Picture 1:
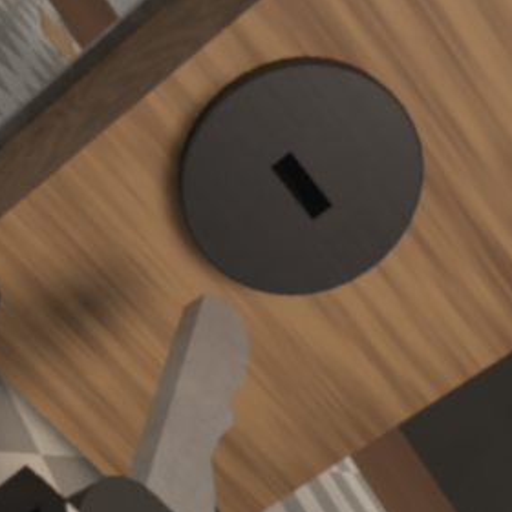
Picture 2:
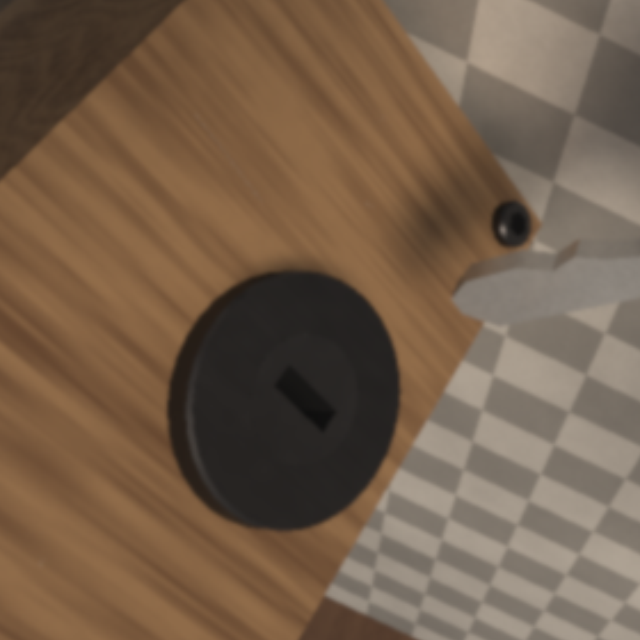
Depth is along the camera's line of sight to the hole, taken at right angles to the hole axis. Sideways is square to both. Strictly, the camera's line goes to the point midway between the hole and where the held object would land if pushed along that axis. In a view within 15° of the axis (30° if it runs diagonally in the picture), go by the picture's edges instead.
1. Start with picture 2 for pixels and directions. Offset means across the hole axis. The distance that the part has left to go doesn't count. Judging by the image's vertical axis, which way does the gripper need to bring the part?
Down
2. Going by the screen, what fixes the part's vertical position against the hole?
Bring it lower
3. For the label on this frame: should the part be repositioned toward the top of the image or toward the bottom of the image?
Bottom
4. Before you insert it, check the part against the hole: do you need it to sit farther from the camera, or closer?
Closer
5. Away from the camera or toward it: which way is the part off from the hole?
away
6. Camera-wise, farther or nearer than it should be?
Farther
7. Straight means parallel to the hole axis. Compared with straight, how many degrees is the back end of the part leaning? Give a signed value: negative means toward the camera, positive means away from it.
+12°
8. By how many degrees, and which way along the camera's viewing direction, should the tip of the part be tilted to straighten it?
12° away from the camera
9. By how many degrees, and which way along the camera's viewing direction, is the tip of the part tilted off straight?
12° toward the camera
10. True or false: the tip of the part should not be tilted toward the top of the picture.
False
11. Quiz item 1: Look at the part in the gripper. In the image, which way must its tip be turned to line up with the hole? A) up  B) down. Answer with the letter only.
A
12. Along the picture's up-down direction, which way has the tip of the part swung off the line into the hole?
Downward
